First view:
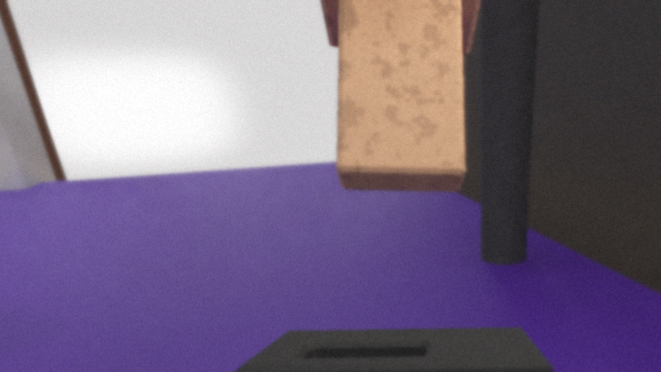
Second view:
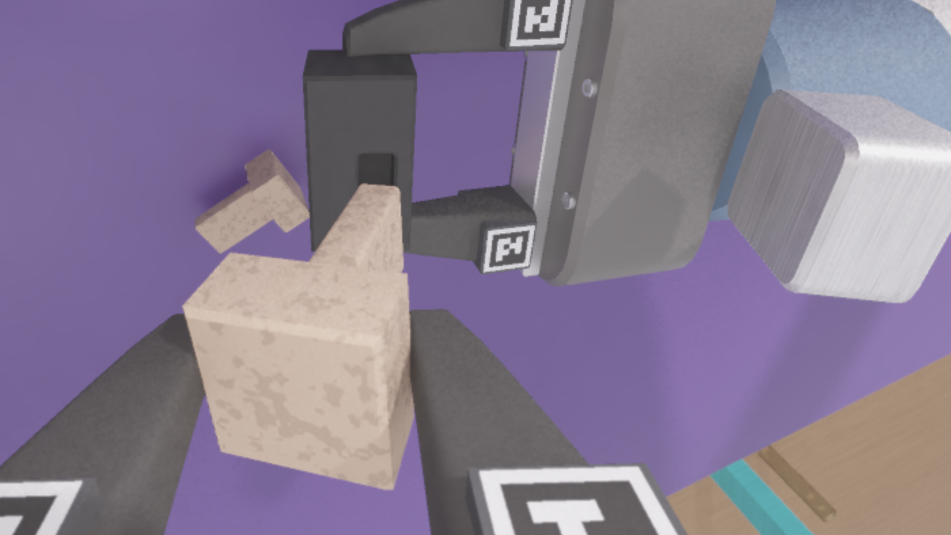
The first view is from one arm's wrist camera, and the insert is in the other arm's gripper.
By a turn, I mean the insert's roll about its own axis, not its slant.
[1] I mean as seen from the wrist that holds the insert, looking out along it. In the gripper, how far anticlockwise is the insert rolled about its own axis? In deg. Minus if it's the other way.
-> 4
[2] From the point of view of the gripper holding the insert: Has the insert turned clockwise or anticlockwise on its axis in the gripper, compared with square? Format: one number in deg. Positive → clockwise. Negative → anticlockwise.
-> -4
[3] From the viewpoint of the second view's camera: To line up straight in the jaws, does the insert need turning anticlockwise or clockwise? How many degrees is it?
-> Clockwise, 4°
